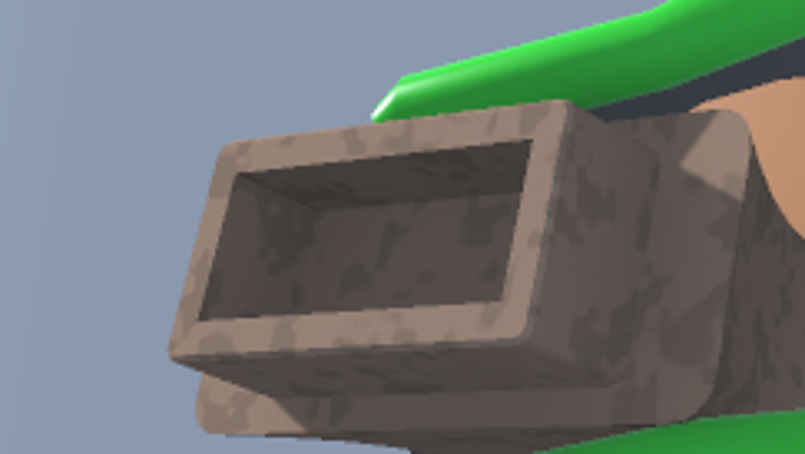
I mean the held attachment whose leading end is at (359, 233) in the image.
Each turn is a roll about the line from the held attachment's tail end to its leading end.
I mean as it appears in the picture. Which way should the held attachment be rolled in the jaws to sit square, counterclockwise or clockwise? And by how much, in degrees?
Counterclockwise, 13.0°
